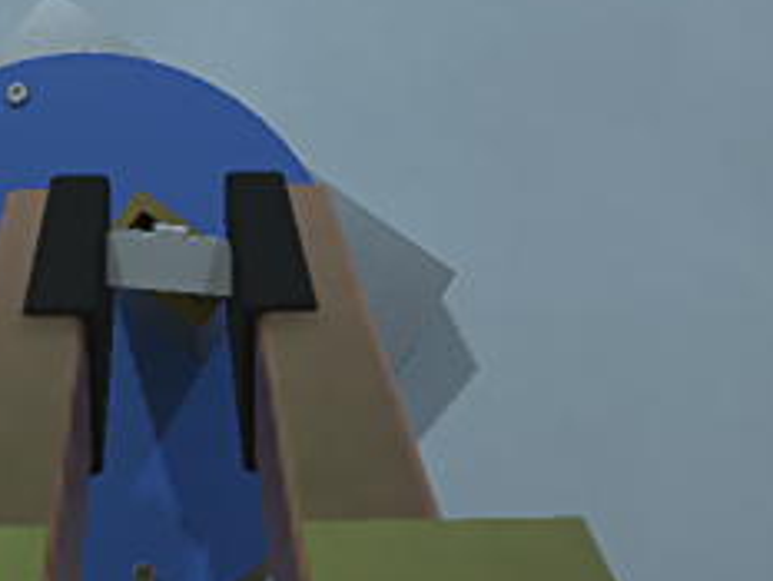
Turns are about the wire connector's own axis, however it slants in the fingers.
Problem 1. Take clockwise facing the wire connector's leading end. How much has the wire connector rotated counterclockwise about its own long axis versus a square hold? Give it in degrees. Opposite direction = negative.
6
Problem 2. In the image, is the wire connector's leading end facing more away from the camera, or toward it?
away
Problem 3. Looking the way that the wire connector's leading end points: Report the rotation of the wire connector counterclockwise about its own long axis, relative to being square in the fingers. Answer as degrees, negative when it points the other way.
-6
